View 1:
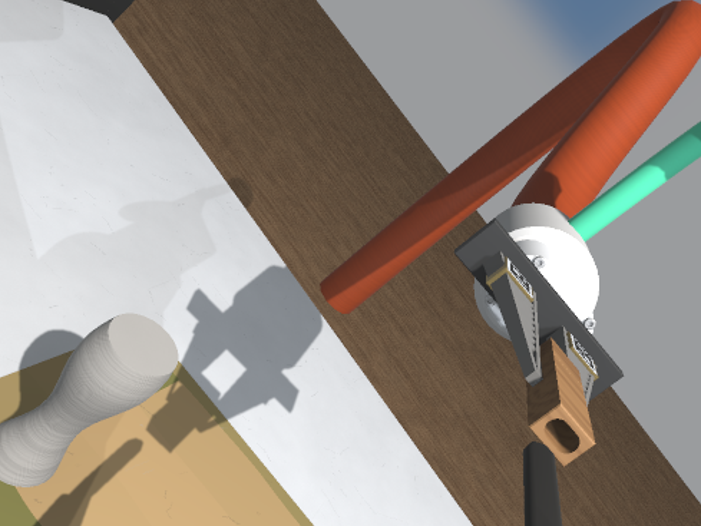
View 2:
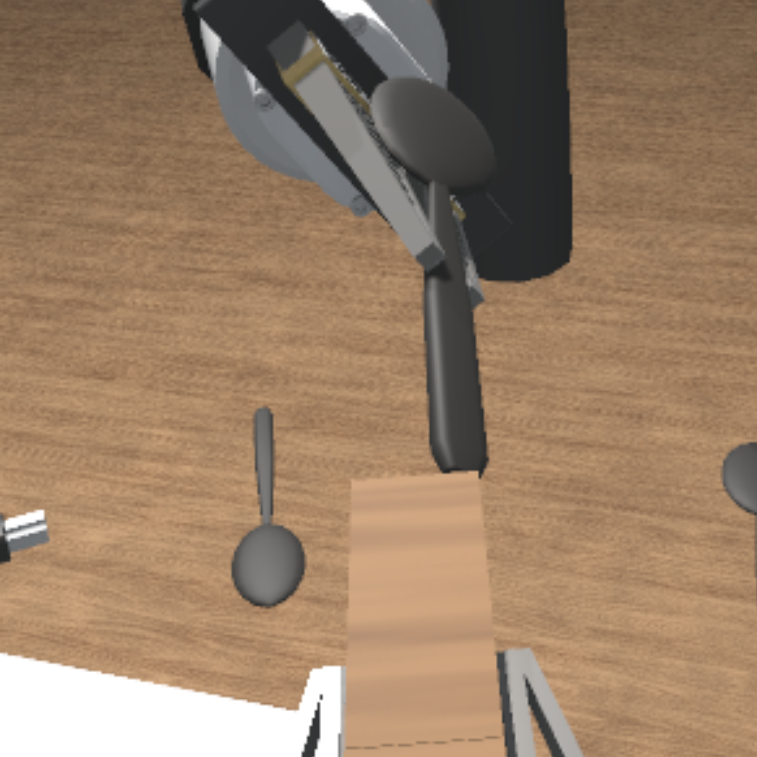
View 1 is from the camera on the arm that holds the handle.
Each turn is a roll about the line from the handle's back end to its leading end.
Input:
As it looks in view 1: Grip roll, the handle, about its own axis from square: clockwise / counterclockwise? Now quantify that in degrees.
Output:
26 degrees clockwise
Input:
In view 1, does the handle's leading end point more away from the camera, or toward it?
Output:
Away
